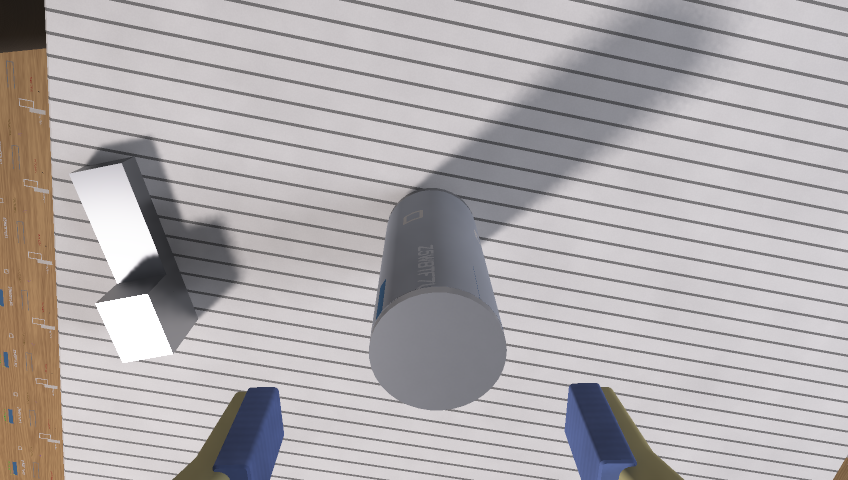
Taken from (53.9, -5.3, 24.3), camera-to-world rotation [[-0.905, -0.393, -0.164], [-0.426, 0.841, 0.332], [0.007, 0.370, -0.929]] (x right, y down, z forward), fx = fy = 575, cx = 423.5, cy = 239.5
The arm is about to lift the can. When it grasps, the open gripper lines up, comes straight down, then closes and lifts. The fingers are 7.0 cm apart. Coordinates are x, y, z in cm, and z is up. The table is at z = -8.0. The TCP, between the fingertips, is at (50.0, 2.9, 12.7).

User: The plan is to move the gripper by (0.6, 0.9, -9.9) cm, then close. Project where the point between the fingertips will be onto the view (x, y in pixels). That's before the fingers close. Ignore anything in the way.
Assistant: (400, 266)

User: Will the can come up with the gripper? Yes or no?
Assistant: No
